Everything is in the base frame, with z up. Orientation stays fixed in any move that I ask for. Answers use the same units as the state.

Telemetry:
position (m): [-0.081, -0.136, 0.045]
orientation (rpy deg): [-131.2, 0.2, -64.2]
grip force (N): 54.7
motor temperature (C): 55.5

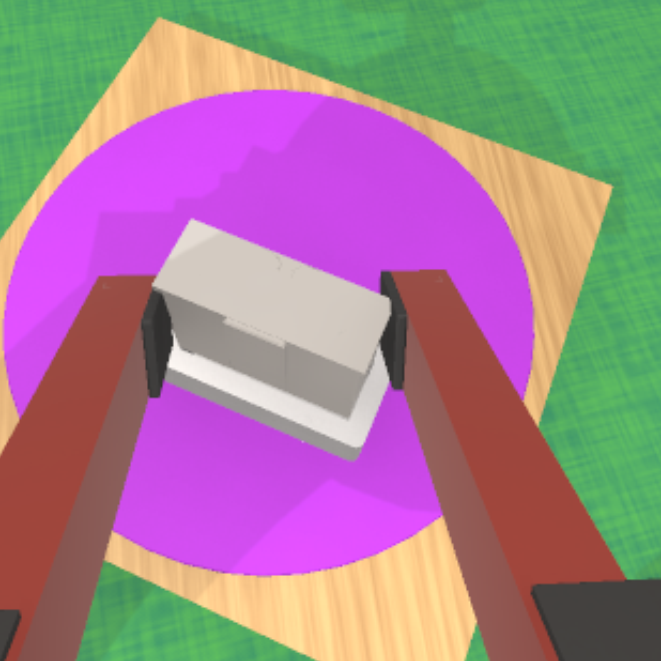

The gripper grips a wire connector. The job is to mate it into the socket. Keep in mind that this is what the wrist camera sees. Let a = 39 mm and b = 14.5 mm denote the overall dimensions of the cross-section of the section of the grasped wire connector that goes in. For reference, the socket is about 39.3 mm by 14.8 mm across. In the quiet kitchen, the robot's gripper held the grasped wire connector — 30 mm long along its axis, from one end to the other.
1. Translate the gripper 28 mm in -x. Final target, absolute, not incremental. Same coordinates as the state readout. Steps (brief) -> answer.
Now at [-0.081, -0.136, 0.045]
Move by [-0.028, 0.000, 0.000]
x: -0.081 - 0.028 = -0.109
y: -0.136 + 0.000 = -0.136
z: 0.045 + 0.000 = 0.045
So: [-0.109, -0.136, 0.045]

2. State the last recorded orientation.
[-131.2, 0.2, -64.2]
